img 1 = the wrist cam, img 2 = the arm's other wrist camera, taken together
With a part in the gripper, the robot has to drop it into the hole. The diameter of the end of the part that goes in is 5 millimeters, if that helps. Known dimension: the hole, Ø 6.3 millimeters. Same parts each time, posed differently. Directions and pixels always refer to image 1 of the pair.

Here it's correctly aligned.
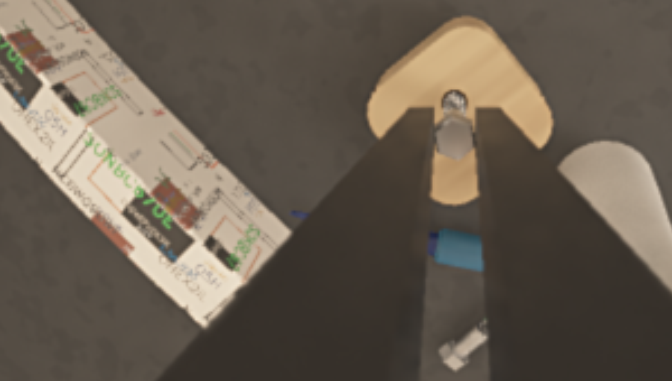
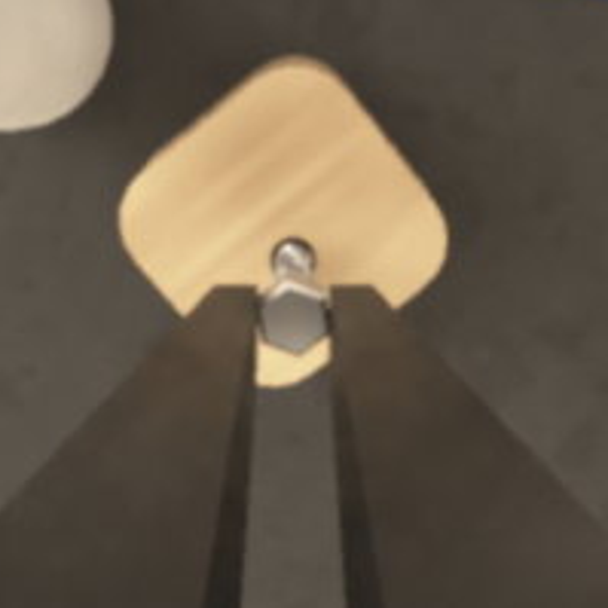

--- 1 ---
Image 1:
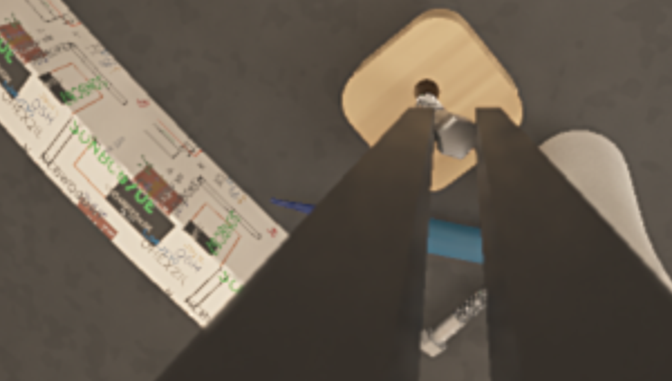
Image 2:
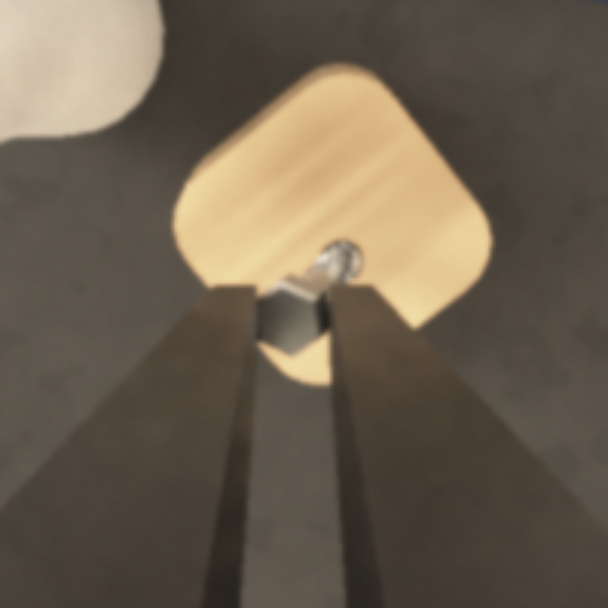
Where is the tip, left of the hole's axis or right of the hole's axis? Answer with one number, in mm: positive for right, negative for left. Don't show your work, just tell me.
0
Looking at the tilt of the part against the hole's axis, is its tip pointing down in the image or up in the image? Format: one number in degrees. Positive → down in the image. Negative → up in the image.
0
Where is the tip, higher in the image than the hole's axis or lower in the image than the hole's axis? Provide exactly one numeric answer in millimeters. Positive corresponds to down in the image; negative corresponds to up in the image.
+2
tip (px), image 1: [425, 104]
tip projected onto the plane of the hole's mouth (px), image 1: [426, 98]

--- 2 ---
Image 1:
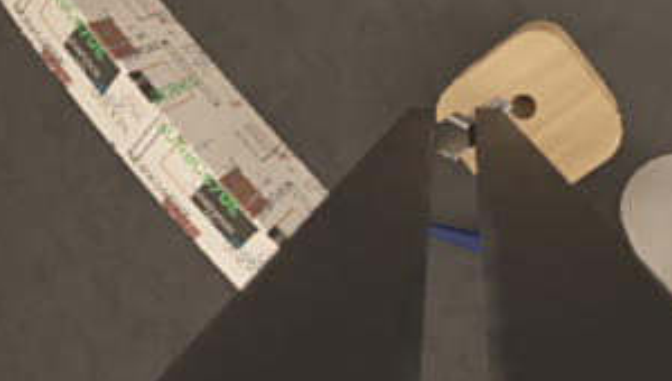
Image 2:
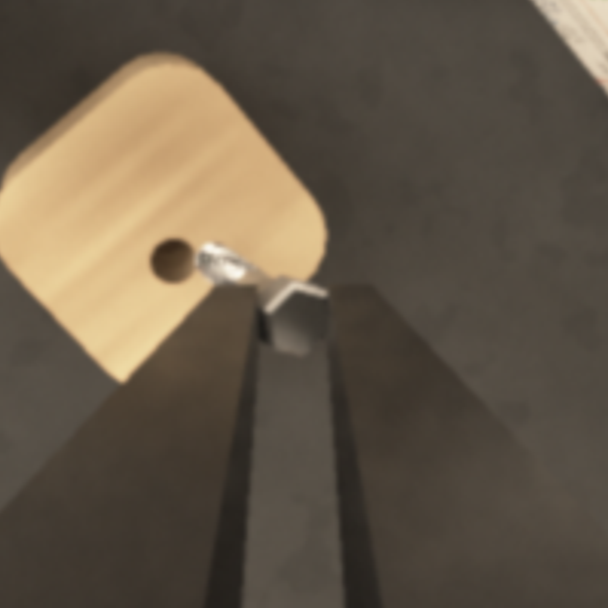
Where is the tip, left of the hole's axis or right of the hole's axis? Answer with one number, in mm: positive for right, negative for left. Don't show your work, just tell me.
-5
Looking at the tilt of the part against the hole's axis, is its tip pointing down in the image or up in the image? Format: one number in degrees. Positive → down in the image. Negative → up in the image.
+1
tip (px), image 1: [501, 107]
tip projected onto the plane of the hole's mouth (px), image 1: [501, 106]

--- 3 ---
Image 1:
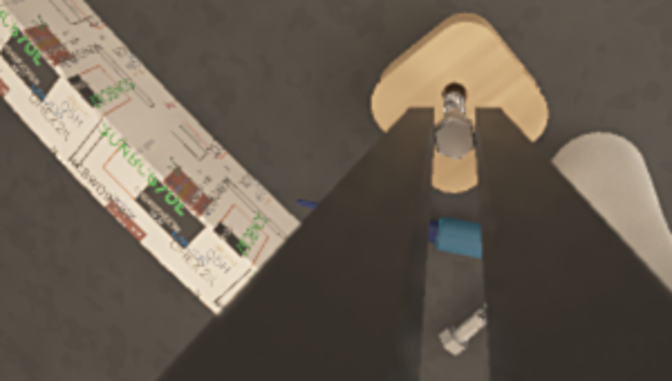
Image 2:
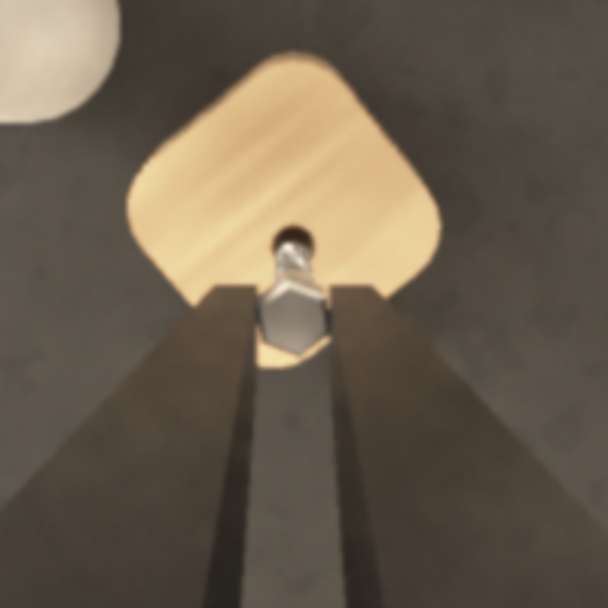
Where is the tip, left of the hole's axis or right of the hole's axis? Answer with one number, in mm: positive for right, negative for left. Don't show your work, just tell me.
0
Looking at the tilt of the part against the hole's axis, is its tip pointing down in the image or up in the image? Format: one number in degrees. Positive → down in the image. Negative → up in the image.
0
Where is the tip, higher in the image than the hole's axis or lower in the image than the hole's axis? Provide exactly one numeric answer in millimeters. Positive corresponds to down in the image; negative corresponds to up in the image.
0
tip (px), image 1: [454, 102]
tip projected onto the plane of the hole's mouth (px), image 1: [454, 94]

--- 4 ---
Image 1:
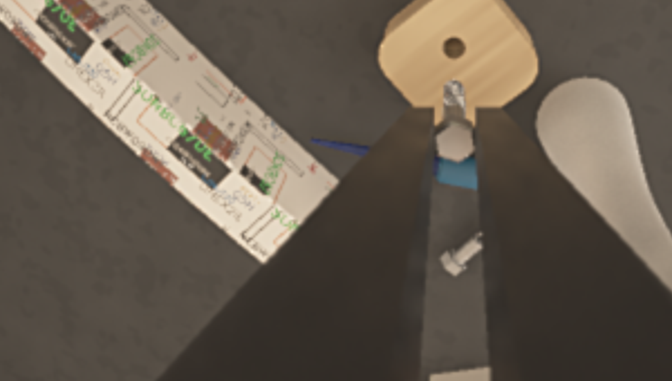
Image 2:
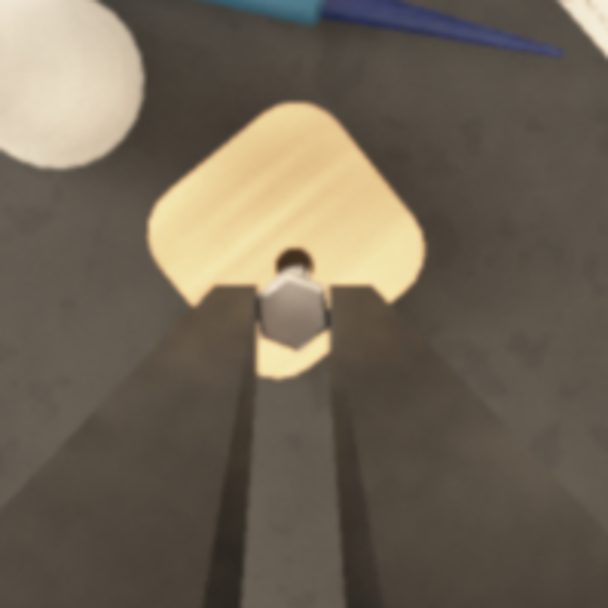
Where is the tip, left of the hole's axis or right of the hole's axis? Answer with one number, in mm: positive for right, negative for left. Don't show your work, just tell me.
0
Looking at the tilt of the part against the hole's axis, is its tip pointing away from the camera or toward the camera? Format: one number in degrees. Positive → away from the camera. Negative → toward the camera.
0
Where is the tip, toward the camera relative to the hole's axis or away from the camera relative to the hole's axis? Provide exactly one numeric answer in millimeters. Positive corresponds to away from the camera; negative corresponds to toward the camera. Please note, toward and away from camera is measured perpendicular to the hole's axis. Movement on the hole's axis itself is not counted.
+1
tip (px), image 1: [453, 89]
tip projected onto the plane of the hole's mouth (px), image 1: [454, 49]
